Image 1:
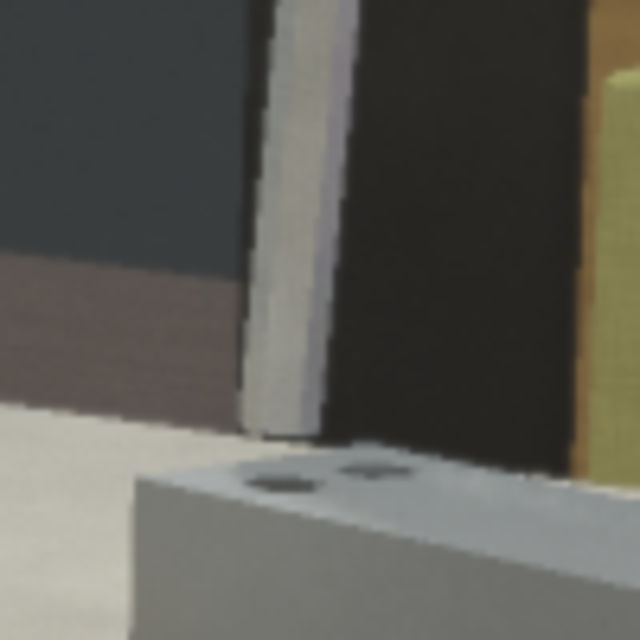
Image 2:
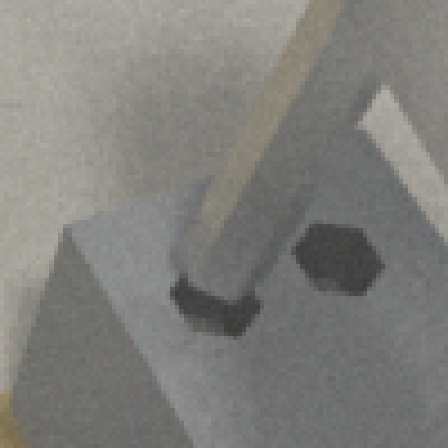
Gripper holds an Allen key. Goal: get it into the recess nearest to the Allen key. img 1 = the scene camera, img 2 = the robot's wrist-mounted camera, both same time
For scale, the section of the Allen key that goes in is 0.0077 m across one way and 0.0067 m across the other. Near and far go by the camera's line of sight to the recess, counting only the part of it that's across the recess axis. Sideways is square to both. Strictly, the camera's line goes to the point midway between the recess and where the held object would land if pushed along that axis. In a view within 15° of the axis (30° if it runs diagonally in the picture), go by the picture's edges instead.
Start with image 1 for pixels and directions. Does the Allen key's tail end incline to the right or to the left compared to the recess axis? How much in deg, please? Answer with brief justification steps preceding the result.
Bottom at x=278, y=432
30 mm back along its center line: x=306, y=125
If it were straight, that would be at x=287, y=123
The difference has a component of 19.5 px to the right
At about 10.55 px/mm, that's 19.5 / 10.55 = 1.8 mm
Its tail end leans asin(1.8 / 30) = 3° that way, so its bottom points to the left
Answer: right, 3°
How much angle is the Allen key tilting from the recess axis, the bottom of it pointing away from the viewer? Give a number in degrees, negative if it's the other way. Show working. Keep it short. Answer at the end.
If it were straight, the Allen key would be seen about 80° from end-on
It's seen about 79° from end-on
Its tail end leans 80 - 79 = 1° toward the viewer, so its bottom points away from the viewer
Answer: 1
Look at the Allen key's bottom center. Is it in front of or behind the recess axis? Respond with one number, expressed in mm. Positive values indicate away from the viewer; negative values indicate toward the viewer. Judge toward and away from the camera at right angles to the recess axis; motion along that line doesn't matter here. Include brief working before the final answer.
Image 1: bottom at x=278, y=432, recess at x=284, y=484
Image 2: bottom at x=220, y=266, recess at x=215, y=299
Let g be the gap along the axis, d the offset away from image 1's camera, and s the offset to the right in image 1
s ≈ -0.7 mm
In image 1 it looks 5.0 mm out along the axis: 0.98 g + 0.18 d = 5.0
In image 2 it looks 2.9 mm out along the axis: 0.55 g + 0.83 d + 0.07 s = 2.9
Solving: g = 5.1 mm, d = 0.2 mm
Answer: 0.2
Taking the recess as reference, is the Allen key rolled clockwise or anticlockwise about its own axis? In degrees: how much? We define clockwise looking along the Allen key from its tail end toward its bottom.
clockwise, 14°
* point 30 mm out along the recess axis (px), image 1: x=293, y=176
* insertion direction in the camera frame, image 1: [-0.05, 0.99, 0.16]
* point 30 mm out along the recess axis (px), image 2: x=294, y=111
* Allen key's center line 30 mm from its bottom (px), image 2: x=322, y=86
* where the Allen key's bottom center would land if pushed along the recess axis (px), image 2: x=208, y=295
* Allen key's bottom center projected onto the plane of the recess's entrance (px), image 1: x=276, y=484
